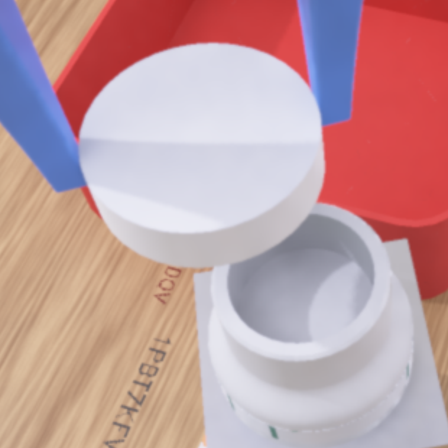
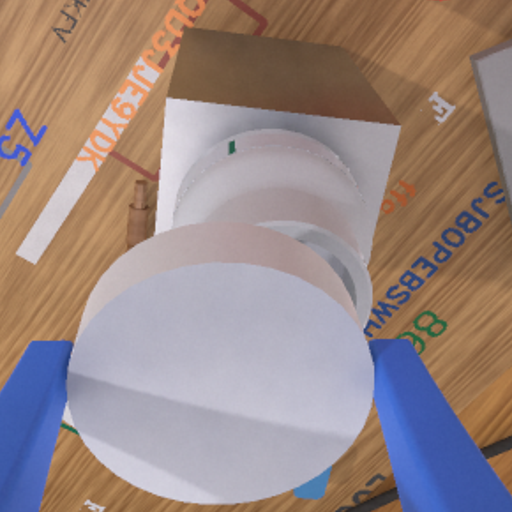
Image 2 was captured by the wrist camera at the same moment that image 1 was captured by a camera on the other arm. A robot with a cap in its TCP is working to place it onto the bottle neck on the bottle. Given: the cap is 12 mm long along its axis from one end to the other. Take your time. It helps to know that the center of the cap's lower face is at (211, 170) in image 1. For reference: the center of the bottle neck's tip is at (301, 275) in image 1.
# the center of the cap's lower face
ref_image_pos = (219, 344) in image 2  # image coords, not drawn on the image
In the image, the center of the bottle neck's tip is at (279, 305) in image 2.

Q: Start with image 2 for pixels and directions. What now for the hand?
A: Move the cap 11 mm right and 13 mm away from the camera. Then push it straight on.
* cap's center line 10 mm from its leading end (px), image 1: (203, 139)
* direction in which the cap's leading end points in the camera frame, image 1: [-0.02, 0.57, 0.82]
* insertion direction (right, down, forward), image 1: [0.00, 0.56, 0.83]
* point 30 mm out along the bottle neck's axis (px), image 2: (293, 404)
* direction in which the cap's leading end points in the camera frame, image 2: [-0.03, -0.45, 0.89]
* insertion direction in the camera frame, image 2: [-0.01, -0.46, 0.89]
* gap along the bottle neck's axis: 29 mm
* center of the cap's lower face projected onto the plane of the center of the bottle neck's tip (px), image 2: (219, 255)
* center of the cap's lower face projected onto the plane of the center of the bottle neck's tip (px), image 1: (233, 245)
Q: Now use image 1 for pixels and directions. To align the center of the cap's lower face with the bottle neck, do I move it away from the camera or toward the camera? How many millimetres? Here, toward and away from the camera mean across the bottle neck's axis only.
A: toward, 12 mm
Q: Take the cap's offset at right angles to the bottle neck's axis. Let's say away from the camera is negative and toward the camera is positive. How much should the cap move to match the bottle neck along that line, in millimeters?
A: +12 mm
